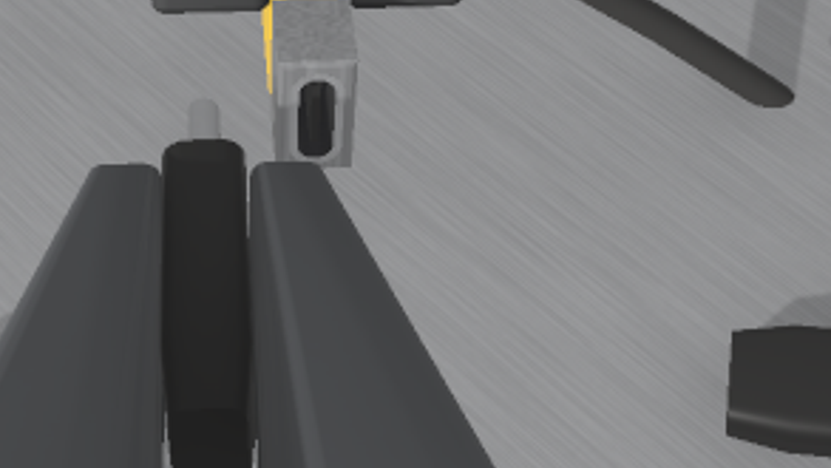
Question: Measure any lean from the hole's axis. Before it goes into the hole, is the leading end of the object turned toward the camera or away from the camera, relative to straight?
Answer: away

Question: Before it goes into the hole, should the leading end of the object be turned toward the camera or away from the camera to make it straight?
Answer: toward

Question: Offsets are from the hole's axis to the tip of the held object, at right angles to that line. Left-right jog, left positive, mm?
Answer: -9.1 mm
